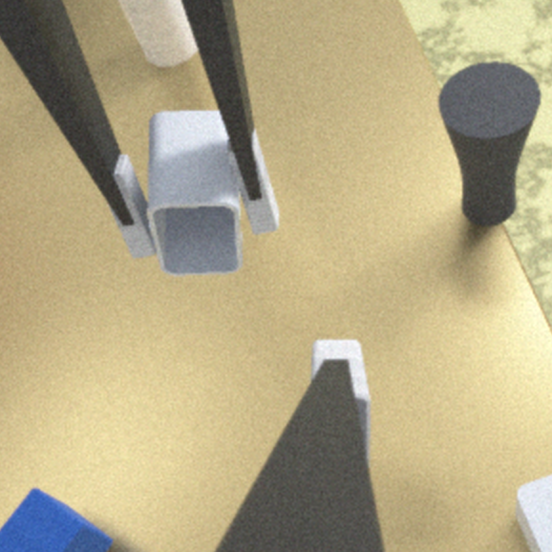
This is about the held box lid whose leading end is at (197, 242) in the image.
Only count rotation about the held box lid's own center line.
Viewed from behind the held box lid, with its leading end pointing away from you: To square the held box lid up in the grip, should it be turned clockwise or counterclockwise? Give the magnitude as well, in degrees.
clockwise, 13.5°

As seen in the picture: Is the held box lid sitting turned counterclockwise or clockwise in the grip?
clockwise
